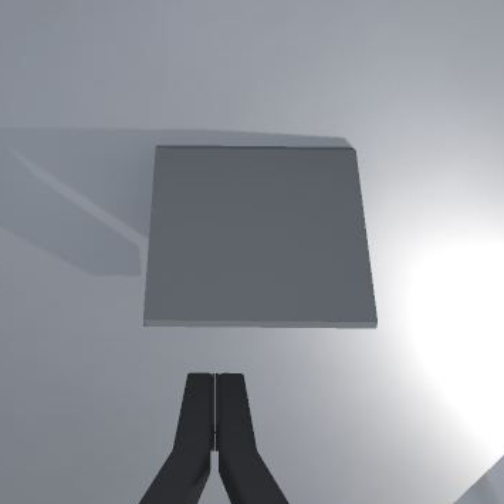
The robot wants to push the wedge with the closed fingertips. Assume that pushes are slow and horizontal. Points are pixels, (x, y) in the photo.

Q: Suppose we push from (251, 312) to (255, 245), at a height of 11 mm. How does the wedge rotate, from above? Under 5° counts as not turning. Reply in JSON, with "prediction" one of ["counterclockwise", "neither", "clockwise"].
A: {"prediction": "neither"}
